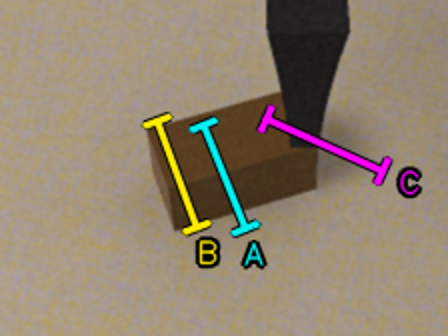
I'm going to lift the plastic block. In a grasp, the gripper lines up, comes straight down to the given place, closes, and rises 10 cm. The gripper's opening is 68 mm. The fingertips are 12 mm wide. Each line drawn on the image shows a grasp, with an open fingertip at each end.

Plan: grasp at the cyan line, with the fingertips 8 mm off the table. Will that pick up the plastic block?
Yes.
